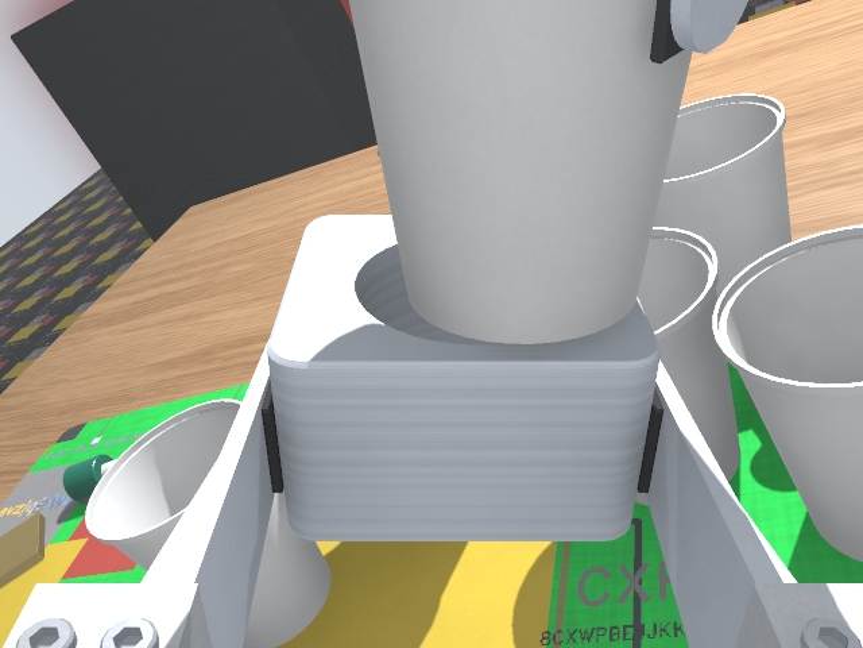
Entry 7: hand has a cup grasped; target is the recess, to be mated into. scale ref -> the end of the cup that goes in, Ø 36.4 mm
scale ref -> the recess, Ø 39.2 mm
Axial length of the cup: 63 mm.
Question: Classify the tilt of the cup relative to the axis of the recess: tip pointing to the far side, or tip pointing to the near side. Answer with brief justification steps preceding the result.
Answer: If it were straight, the cup would be seen about 62° from end-on
It's seen about 64° from end-on
Its back end leans 64 - 62 = 2° to the far side, so its tip points to the near side
=> Near side

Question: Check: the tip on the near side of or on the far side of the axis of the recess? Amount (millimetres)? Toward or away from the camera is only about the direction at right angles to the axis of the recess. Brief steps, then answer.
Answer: Tip at (520, 287), recess at (473, 281)
Gap along the axis ≈ 1.2 mm
Pushed straight in, it lands at (520, 293)
Its miss has a component of 10.2 px to the near side
Scale that way ≈ 2.9 px/mm
Offset = 10.2 / 2.9 = 3.5 mm
=> 3.5 mm to the near side

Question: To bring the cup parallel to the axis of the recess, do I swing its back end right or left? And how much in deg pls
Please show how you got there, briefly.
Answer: Tip at (520, 287)
30 mm back along its center line: (522, 97)
If it were straight, that would be at (532, 99)
The difference has a component of 10.1 px left
At about 7.09 px/mm, that's 10.1 / 7.09 = 1.4 mm
Its back end leans asin(1.4 / 30) = 3° that way, so its tip points right
=> 3° right
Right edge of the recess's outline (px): (592, 286)
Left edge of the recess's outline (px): (356, 276)
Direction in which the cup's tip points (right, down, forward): [0.04, 0.88, 0.48]
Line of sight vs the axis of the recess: 62°
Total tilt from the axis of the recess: 3°
